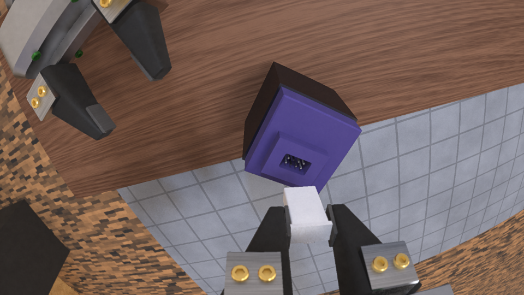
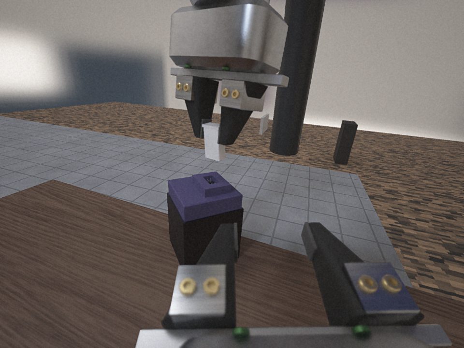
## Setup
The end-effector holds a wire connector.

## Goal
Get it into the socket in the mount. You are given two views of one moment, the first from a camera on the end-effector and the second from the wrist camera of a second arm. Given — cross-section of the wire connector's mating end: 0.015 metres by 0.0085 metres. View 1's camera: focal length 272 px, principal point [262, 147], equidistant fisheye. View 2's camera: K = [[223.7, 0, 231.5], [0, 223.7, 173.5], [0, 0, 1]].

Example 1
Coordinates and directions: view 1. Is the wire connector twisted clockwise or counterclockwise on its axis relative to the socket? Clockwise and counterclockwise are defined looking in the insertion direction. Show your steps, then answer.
Across its leading end, its midline runs from [283, 194] to [314, 192]
Matched to the socket, that would run from [285, 189] to [312, 198]
So it's rolled about 25° counterclockwise
=> counterclockwise
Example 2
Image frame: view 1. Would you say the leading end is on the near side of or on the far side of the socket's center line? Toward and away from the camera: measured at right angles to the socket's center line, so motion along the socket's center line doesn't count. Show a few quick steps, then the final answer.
View 1: leading end at [299, 193], socket at [295, 164]
View 2: leading end at [215, 158], socket at [211, 179]
Let g be the gap along the axis, d the offset away from view 1's camera, and s the offset to the right in view 1
s ≈ -1.2 mm
In view 1 it looks 13.7 mm out along the axis: 0.58 g + 0.82 d + 0.01 s = 13.7
In view 2 it looks 17.5 mm out along the axis: 0.91 g + 0.38 d + 0.2 s = 17.5
Solving: g = 17.8 mm, d = 4.2 mm
=> far side
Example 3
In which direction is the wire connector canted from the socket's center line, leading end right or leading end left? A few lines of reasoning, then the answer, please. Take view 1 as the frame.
Leading end at [299, 193]
20 mm back along its center line: [307, 222]
If it were straight, that would be at [305, 224]
The difference has a component of 2.6 px right
At about 2.42 px/mm, that's 2.6 / 2.42 = 1.1 mm
Its rear end leans asin(1.1 / 20) = 3° that way, so its leading end points left
=> left
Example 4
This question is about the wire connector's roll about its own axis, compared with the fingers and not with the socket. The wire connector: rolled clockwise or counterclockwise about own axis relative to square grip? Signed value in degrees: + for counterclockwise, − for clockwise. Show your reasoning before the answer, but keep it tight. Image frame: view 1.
Across its leading end, its midline runs from [283, 194] to [314, 192]
Square in the fingers, that would run from [283, 194] to [314, 192]
So it's rolled about 0°
=> 0
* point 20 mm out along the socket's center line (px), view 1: [300, 189]
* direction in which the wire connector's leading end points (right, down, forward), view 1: [-0.06, -0.45, 0.89]
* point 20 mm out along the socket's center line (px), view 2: [211, 156]
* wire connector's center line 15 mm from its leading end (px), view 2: [214, 140]
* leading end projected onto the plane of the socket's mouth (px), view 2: [214, 178]
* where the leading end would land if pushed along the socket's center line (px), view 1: [294, 171]
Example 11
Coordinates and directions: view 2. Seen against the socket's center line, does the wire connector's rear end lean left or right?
left
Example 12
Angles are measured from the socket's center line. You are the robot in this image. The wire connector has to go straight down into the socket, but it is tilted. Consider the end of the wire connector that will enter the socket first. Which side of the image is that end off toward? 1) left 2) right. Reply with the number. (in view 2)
2
